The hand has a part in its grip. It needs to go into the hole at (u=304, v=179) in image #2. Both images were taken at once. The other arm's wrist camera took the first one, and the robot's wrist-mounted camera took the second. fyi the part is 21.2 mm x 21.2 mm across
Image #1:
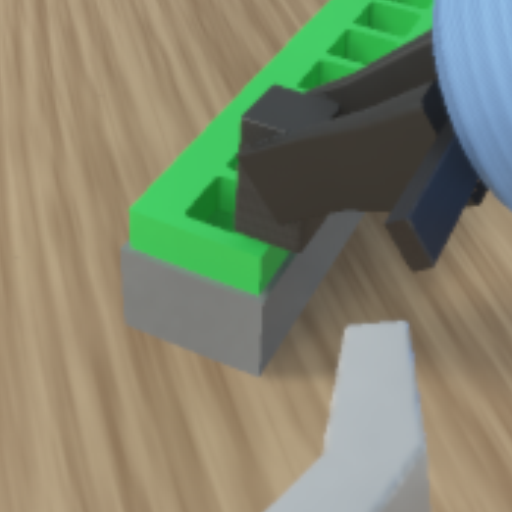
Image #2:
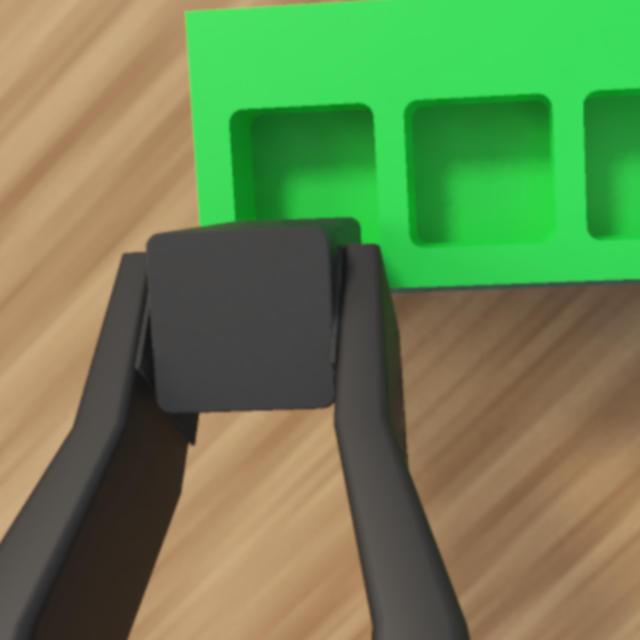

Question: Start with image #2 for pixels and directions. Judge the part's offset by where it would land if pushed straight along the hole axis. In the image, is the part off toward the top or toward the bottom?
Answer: Bottom
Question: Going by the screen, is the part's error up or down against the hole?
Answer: The error is down on the screen.
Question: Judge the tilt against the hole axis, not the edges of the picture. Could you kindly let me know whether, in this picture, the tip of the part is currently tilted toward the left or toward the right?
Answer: The tip is tilted toward the left.
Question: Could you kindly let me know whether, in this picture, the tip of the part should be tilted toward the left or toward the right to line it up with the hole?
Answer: The tip should be tilted toward the right.
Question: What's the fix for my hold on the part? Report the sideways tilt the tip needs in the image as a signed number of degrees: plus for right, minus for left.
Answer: 3°
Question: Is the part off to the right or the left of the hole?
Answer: It's off to the left.
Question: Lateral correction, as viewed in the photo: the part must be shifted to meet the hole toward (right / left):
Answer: Right
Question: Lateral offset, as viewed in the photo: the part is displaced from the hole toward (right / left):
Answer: Left
